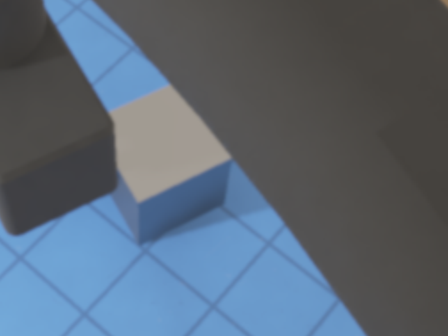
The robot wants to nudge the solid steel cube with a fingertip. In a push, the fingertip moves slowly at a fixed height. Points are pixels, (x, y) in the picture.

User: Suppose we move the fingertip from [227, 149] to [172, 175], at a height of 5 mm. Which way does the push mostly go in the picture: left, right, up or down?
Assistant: left

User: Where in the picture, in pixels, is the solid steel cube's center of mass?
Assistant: [159, 163]

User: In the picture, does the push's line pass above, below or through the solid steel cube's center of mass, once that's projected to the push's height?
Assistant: Through it

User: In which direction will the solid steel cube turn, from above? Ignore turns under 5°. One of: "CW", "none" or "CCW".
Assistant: none
